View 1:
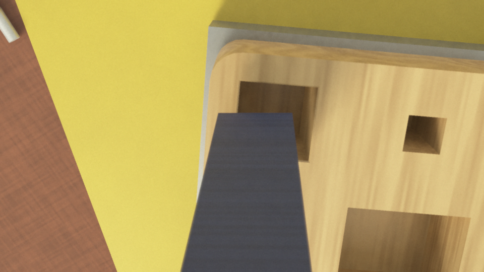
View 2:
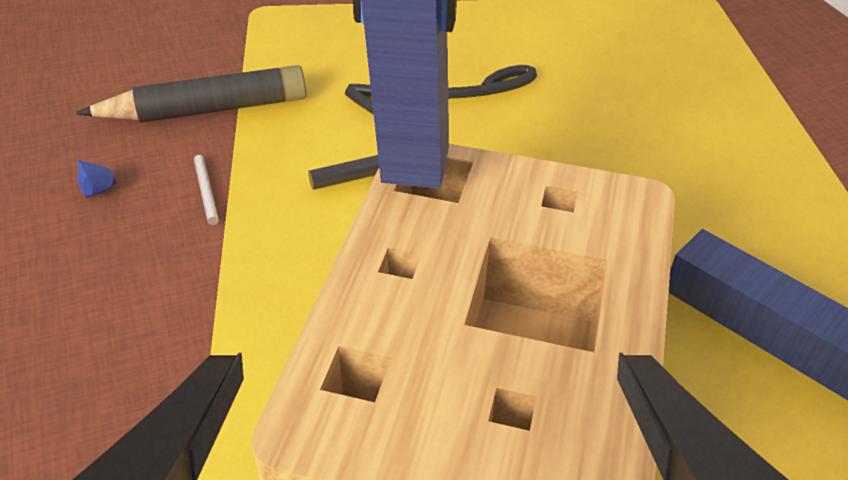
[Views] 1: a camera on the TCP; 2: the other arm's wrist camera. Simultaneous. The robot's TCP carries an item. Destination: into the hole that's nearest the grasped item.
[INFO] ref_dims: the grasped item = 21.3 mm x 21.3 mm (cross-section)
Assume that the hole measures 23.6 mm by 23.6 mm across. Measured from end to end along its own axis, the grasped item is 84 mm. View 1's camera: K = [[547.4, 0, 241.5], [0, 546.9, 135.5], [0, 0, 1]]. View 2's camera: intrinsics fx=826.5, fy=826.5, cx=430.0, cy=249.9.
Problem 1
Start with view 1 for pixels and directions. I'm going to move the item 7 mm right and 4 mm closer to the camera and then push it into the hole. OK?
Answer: Not yet. Tilt the item's tail end 2.7° right and 5.5° closer to the camera, pivoting on its tip. Twist it 5.8° clockwise, as seen from its tail end. Then make that move, and push it straight in.
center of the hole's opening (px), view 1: x=275, y=122
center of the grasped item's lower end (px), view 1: x=255, y=146
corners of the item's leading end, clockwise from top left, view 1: x=218, y=112, x=292, y=112, x=290, y=179, x=220, y=178
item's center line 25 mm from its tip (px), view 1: x=253, y=186
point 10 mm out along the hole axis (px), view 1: x=277, y=131
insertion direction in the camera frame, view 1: [0.01, -0.29, 0.96]
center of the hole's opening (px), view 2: x=434, y=175
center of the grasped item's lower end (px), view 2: x=415, y=164
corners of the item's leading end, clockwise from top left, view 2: x=391, y=141, x=449, y=146, x=440, y=188, x=380, y=182
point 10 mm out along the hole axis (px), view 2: x=435, y=154
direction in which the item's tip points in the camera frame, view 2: [0.03, 0.64, 0.77]
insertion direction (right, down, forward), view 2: [-0.02, 0.71, 0.71]
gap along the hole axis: 9 mm
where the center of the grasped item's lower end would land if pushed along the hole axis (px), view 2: x=415, y=182
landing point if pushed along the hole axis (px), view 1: x=254, y=138
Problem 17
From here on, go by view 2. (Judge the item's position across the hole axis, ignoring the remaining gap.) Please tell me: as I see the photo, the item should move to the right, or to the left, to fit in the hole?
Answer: To the right
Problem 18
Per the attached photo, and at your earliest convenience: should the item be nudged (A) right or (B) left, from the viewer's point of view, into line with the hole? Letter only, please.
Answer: A
